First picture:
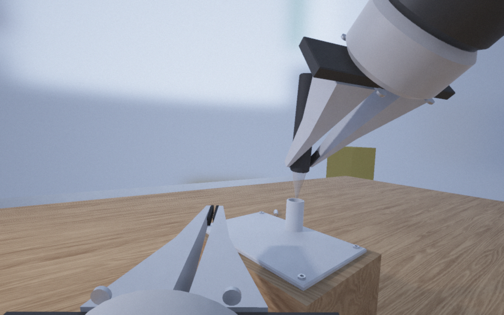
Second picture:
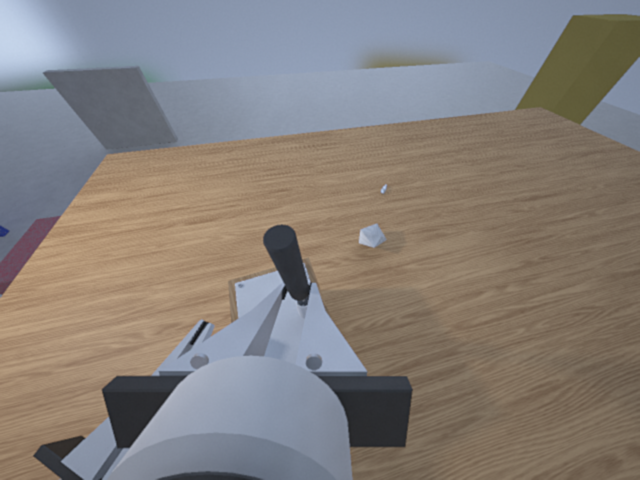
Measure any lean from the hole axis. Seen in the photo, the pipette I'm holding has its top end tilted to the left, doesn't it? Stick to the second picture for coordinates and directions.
Yes
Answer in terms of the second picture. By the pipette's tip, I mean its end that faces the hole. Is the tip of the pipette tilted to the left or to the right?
The tip is tilted to the right.
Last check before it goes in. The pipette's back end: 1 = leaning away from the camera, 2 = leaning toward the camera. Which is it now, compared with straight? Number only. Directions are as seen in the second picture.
2
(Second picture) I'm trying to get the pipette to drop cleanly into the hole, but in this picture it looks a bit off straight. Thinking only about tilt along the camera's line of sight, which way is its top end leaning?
Toward the camera
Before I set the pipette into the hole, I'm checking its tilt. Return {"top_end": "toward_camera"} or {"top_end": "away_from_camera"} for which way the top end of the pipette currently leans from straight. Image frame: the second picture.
{"top_end": "toward_camera"}
